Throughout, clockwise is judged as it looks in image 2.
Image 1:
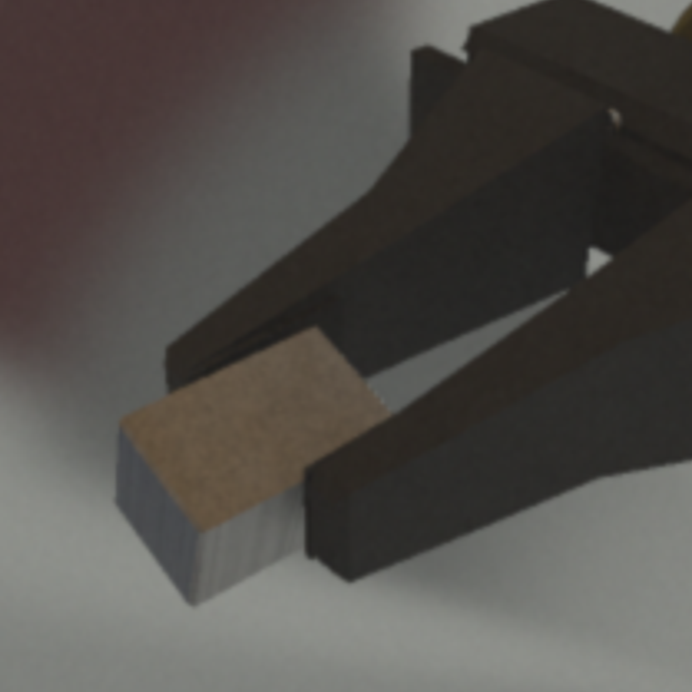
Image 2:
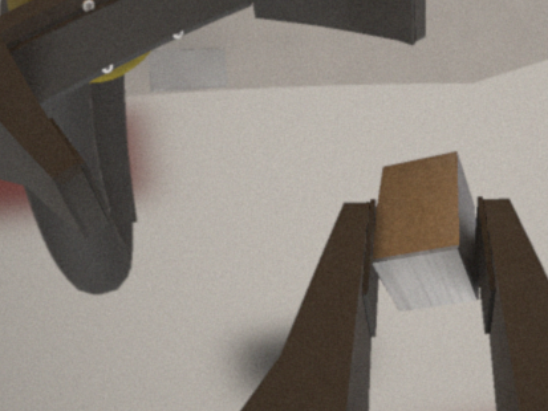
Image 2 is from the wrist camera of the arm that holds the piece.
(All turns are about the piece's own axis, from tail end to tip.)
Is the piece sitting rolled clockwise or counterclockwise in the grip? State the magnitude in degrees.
Counterclockwise, 15 degrees
